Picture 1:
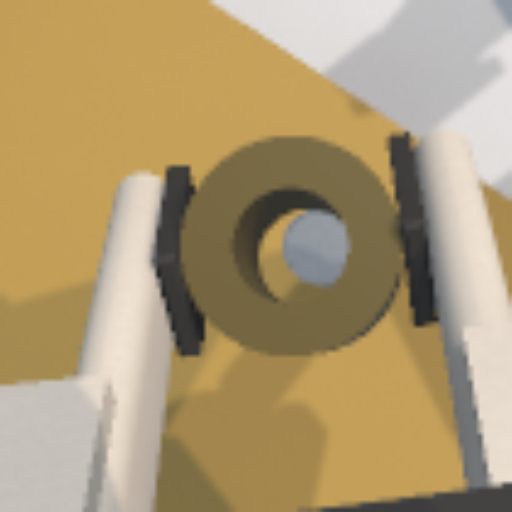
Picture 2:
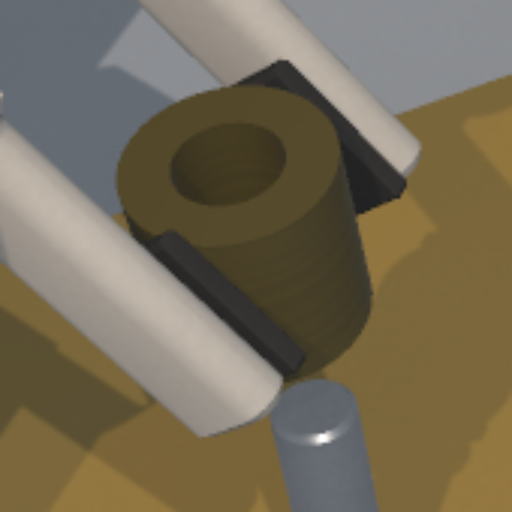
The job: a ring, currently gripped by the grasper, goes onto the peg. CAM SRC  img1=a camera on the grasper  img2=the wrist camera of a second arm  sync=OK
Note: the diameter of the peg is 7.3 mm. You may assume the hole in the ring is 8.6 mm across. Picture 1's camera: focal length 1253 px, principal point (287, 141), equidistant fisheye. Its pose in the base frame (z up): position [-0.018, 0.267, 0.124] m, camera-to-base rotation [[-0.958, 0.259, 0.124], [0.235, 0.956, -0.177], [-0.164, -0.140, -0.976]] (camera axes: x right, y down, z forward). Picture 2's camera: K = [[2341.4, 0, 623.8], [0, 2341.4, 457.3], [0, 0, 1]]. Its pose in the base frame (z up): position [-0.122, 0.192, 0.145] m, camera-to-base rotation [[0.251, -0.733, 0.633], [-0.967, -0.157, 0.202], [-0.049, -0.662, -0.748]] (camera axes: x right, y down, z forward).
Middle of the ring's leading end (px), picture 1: (308, 258)
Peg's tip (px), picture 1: (318, 246)
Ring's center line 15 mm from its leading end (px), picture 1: (291, 246)
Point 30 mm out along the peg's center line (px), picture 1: (261, 222)
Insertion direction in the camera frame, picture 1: [0.16, 0.14, 0.98]
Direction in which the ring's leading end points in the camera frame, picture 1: [0.10, 0.15, 0.98]
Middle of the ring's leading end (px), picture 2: (268, 308)
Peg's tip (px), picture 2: (313, 407)
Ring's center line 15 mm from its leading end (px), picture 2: (230, 173)
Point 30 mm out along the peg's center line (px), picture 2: (252, 128)
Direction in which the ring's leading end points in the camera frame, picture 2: [0.07, 0.61, 0.79]
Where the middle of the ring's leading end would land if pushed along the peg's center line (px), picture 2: (291, 405)
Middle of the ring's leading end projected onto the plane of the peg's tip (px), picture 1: (325, 264)

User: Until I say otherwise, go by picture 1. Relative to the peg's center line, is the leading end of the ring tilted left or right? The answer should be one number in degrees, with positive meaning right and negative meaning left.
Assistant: -4

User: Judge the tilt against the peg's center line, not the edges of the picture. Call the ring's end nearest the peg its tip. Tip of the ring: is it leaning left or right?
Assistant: Left.

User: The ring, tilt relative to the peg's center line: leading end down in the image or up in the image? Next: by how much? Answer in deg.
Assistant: Down, 1°

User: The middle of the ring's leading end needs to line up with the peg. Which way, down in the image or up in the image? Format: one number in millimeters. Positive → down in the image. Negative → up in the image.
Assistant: -1.7

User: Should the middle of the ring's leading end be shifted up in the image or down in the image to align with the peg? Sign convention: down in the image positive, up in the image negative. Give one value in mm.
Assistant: -1.7
